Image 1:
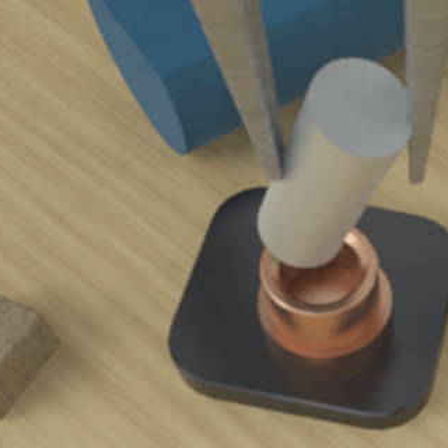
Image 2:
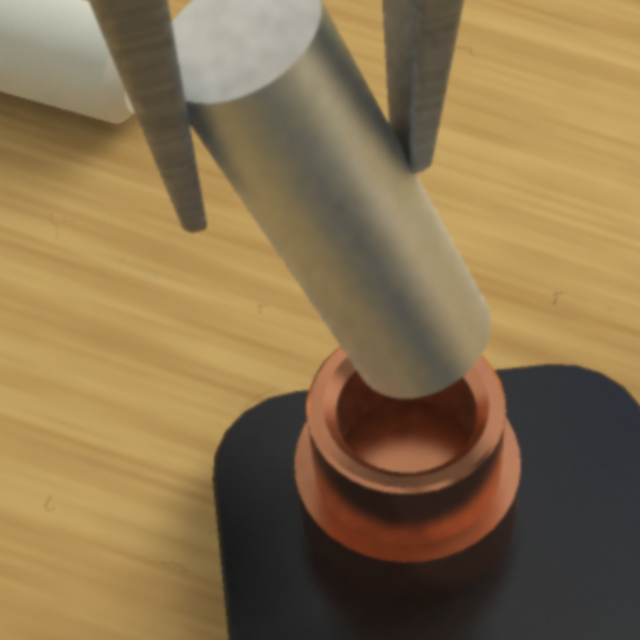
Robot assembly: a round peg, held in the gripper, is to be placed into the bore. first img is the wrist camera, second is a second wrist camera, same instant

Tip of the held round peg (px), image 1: (301,227)
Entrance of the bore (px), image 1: (319,264)
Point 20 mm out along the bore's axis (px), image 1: (307,192)
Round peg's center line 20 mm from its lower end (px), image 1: (328,173)
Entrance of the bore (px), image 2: (406,405)
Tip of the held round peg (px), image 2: (422,338)
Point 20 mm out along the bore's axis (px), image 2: (403,287)
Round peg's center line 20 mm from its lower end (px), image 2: (339,200)
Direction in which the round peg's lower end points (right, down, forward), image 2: [0.29, 0.47, 0.83]
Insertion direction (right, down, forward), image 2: [-0.07, 0.43, 0.90]
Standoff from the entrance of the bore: 10.9 mm
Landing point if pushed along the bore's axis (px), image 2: (423,399)
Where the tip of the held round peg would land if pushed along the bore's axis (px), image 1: (308,264)
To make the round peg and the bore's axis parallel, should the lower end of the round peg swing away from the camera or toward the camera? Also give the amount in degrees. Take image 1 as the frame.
Toward, 15 degrees
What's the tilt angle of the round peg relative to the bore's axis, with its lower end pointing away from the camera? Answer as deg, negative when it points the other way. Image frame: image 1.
+15
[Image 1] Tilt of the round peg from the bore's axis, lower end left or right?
Left
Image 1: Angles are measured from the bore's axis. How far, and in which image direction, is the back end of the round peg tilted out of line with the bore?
16° to the right
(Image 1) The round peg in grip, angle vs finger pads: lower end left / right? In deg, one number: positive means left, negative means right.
+18
